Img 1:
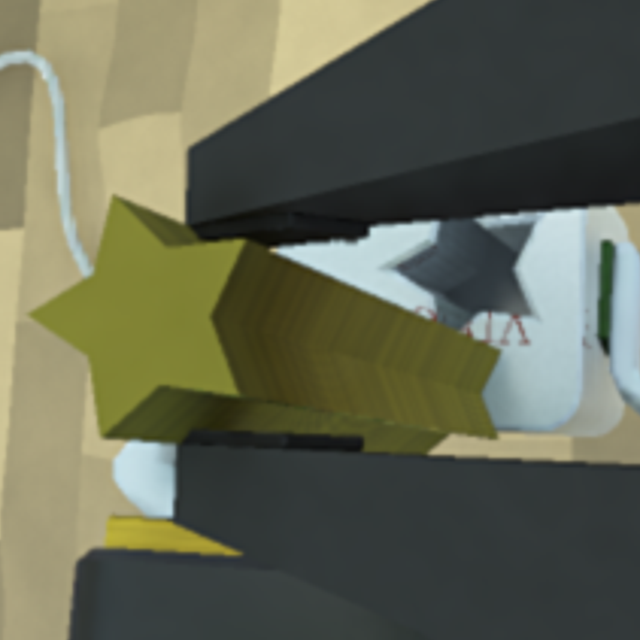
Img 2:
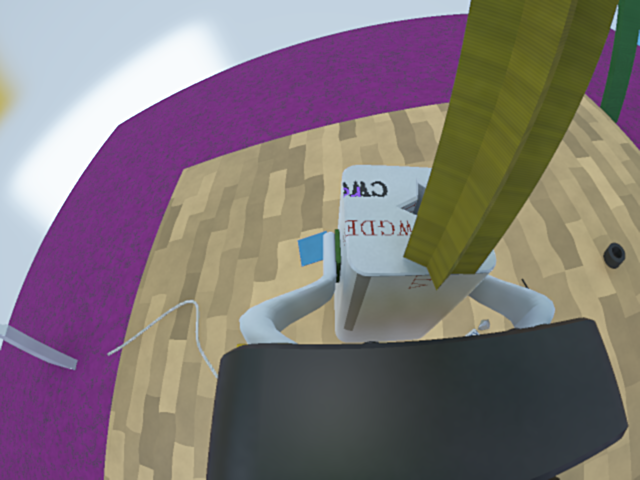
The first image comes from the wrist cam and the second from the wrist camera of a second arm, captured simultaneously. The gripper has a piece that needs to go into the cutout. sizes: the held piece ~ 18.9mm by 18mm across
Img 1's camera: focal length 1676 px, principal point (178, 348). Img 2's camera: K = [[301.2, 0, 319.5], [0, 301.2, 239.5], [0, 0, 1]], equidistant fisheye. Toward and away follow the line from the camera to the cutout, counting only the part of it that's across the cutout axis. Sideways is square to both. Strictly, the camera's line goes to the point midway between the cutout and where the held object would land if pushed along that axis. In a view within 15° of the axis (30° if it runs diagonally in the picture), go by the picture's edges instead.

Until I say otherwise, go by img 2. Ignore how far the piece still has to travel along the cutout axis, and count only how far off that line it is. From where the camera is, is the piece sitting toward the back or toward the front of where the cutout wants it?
front
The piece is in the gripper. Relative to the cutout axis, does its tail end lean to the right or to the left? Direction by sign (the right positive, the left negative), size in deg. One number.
-3
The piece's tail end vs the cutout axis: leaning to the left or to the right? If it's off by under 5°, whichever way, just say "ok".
ok
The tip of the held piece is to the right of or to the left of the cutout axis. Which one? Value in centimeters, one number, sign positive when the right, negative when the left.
0.72
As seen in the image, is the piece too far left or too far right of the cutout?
Too far right
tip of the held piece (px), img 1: (440, 393)
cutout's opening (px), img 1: (468, 268)
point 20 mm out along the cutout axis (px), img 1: (439, 251)
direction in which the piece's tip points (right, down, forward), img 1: [0.37, 0.08, 0.92]
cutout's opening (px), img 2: (436, 207)
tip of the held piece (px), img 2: (440, 255)
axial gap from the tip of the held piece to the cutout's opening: 0.11 cm
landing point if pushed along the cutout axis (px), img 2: (439, 257)
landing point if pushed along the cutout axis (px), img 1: (441, 393)
